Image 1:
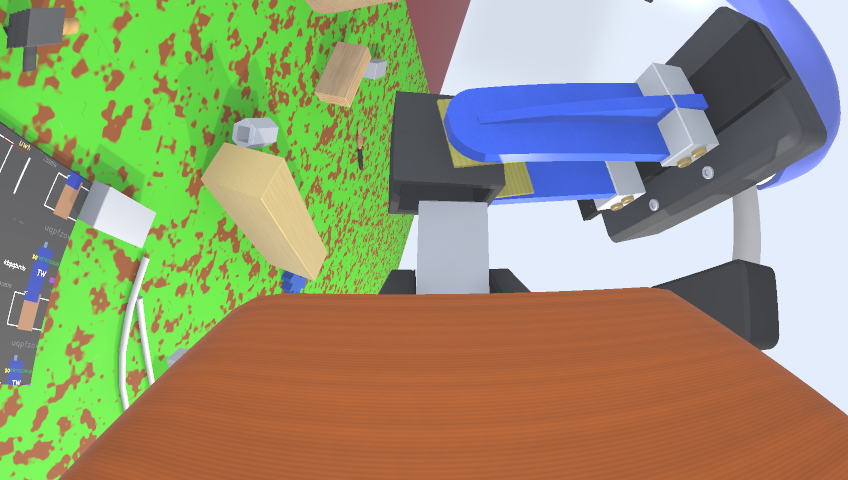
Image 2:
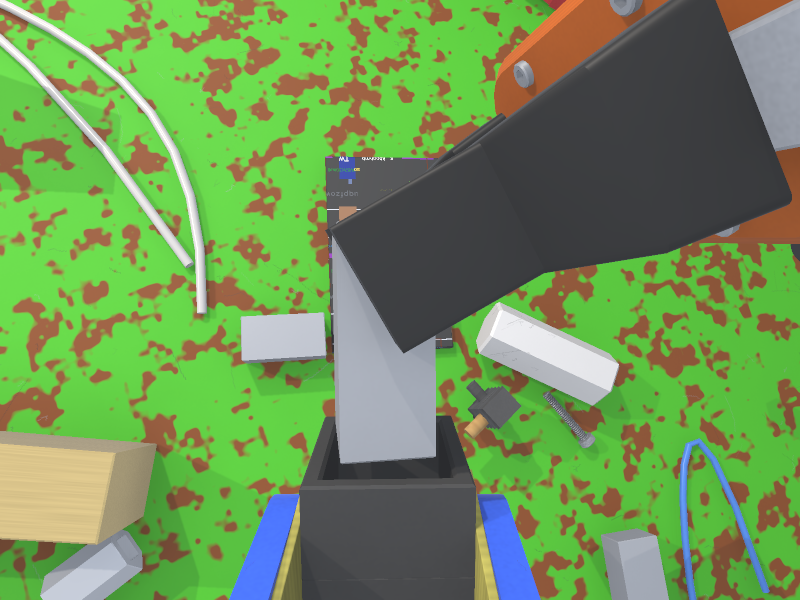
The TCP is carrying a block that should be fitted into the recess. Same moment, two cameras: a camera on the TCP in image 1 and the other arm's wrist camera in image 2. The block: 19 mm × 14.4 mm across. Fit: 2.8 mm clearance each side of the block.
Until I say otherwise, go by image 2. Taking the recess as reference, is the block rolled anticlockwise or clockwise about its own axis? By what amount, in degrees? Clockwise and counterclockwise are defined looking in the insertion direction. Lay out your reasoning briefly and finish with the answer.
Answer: Across its tip, its midline runs from (337, 442) to (423, 436)
Matched to the recess, that would run from (337, 440) to (423, 438)
So it's rolled about 8° anticlockwise
So: Anticlockwise, 8°
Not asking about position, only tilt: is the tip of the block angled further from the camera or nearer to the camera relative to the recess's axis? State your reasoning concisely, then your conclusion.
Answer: If it were straight, the block would be seen about 68° from end-on
It's seen about 70° from end-on
Its tail end leans 70 - 68 = 2° further from the camera, so its tip points nearer to the camera
So: Nearer
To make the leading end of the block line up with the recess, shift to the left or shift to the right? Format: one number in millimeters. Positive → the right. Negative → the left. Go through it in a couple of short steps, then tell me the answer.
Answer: Tip at (380, 439), recess at (388, 444)
Gap along the axis ≈ 2.2 mm
Pushed straight in, it lands at (381, 452)
Its miss has a component of 7.1 px to the left
Scale that way ≈ 5.84 px/mm
Offset = 7.1 / 5.84 = 1.2 mm
So: +1.2
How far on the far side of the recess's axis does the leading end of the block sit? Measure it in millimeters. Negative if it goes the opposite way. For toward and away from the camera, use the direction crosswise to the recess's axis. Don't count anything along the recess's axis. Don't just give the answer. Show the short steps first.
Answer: Image 2: tip at (380, 439), recess at (388, 444)
Image 1: tip at (451, 210), recess at (442, 201)
Let g be the gap along the axis, d the offset away from image 2's camera, and s the offset to the right in image 2
s ≈ -1.2 mm
In image 2 it looks 0.9 mm out along the axis: 0.92 g + 0.38 d = 0.9
In image 1 it looks 2.7 mm across the axis (right is positive): -0.98 d + 0.18 s = 2.7
Solving: g = 2.2 mm, d = -3.0 mm
So: -3.0
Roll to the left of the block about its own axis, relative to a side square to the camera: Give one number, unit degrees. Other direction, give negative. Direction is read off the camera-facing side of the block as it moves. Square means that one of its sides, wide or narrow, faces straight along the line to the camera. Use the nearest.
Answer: -7
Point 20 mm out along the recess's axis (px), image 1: (443, 268)
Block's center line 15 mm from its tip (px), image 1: (451, 259)
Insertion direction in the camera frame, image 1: [-0.01, -0.96, 0.28]
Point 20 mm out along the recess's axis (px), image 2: (387, 331)
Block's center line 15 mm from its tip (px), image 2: (379, 351)
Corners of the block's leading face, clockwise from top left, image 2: (335, 423), (412, 419), (435, 458), (340, 465)
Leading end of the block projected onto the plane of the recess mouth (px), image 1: (451, 203)
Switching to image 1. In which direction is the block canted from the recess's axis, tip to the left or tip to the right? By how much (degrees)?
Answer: Right, 2°
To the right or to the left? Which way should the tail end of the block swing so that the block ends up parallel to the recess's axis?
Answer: Right
